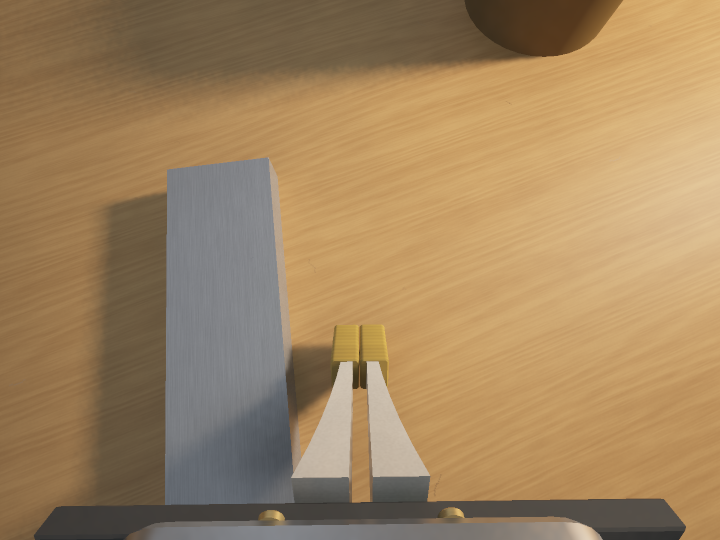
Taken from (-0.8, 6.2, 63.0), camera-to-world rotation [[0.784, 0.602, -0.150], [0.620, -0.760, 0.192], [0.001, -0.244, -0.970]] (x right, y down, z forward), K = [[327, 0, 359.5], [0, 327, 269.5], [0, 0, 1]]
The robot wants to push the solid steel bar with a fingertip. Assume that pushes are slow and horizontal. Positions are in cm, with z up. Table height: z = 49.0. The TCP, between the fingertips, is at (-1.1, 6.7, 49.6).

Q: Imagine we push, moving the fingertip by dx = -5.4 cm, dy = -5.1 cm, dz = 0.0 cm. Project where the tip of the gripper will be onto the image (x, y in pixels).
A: (172, 353)

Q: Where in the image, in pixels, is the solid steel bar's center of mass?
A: (231, 320)

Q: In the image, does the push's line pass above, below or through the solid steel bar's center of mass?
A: Below it

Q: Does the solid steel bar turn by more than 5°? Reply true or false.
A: true
